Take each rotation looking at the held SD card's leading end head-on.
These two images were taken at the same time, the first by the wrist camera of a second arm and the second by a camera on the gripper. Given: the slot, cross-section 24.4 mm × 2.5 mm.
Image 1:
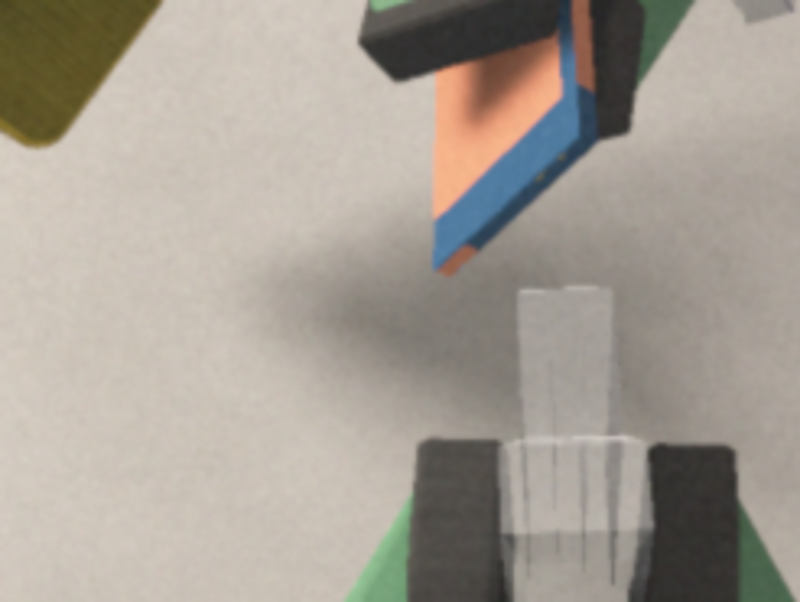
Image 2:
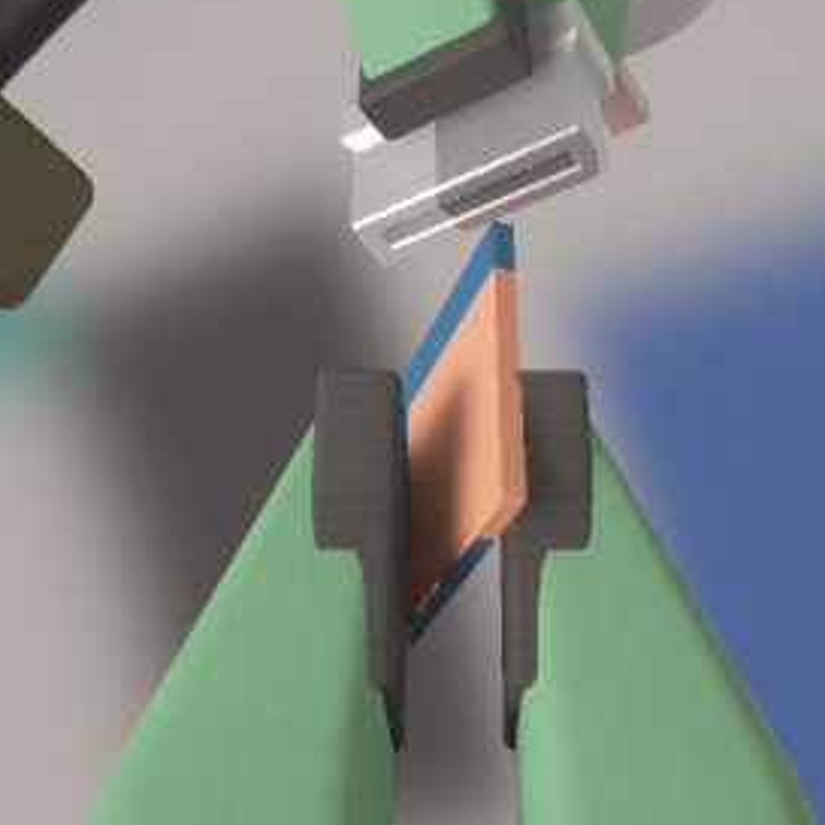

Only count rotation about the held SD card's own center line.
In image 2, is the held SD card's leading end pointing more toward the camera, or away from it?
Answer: away
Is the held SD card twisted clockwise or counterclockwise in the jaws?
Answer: counterclockwise
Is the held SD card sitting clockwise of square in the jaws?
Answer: no
